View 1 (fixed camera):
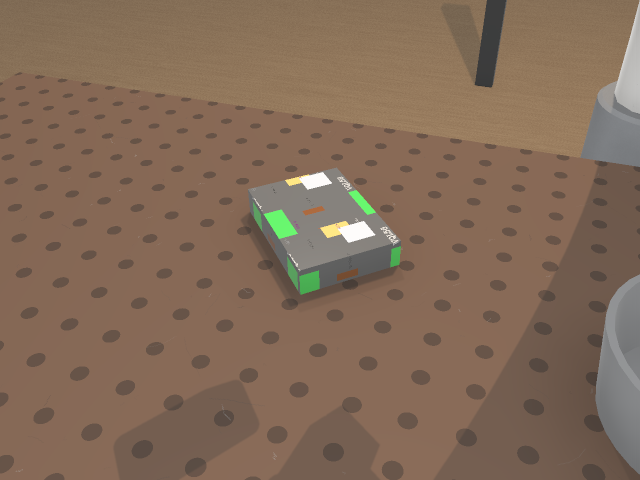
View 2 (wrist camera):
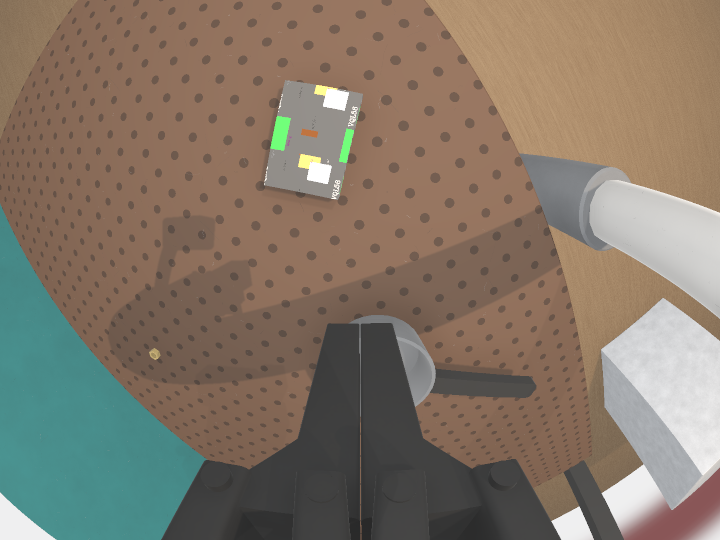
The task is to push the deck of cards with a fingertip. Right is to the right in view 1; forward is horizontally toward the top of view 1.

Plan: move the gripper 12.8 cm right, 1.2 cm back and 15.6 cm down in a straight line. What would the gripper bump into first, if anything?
Nothing
